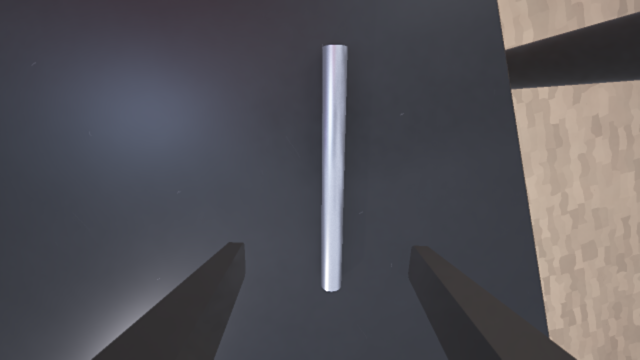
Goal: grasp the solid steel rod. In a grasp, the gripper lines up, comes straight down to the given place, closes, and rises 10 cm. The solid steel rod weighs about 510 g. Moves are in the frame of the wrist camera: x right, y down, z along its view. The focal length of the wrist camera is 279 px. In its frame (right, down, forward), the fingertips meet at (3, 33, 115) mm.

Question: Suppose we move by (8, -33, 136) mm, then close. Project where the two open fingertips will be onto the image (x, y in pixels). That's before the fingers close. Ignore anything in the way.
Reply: (294, 178) and (370, 179)

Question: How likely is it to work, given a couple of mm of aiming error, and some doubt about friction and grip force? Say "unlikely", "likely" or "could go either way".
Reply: likely

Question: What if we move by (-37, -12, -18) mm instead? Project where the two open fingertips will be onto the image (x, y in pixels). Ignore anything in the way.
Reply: (124, 237) and (321, 240)

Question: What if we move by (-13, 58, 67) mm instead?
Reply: (253, 317) and (357, 318)
